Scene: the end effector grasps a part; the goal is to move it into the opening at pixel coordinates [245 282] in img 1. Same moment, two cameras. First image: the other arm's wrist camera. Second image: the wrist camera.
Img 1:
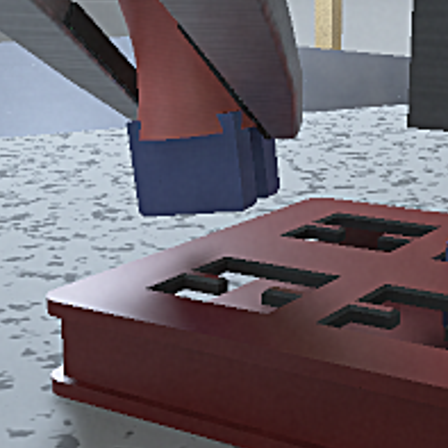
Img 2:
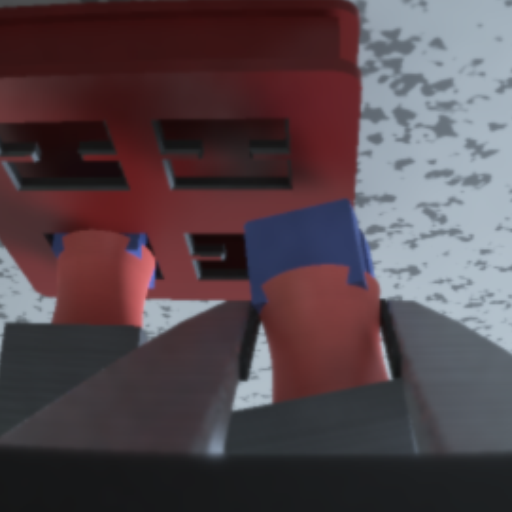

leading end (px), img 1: (212, 204)
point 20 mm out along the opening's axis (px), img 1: (244, 160)
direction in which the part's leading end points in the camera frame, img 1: [0.12, 0.96, 0.25]
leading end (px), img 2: (308, 232)
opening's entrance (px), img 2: (225, 156)
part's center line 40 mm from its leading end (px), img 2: (339, 442)
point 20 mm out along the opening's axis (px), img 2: (218, 257)
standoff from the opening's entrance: 9 mm
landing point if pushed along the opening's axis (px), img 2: (309, 191)
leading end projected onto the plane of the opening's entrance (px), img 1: (212, 253)
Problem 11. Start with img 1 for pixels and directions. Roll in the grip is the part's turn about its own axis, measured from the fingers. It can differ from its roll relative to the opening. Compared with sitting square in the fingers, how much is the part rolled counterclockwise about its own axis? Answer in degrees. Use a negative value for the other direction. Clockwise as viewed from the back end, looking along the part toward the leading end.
13
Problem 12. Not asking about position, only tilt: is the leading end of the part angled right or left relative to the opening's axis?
right
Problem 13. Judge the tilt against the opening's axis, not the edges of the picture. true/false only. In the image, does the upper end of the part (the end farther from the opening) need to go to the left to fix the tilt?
false
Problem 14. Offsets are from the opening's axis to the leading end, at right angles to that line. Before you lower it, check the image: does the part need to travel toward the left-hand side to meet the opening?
No
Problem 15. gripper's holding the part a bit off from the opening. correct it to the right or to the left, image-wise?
to the right
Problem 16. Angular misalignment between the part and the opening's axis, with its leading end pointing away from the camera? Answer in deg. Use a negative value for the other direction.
-4
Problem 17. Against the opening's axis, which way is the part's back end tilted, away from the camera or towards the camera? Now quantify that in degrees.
away, 4°
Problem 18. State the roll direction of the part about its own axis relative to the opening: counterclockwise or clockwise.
counterclockwise
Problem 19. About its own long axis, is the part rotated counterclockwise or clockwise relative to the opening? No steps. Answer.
counterclockwise
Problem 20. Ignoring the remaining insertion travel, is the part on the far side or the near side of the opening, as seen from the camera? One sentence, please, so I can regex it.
It is on the far side.
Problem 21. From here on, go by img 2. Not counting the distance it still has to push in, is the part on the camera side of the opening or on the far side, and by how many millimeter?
On the far side, 11 mm.
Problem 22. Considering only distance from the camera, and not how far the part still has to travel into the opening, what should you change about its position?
Move it closer to the camera
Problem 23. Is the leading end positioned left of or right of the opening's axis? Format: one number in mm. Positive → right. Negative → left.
16
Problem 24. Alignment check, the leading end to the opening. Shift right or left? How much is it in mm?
left, 16 mm
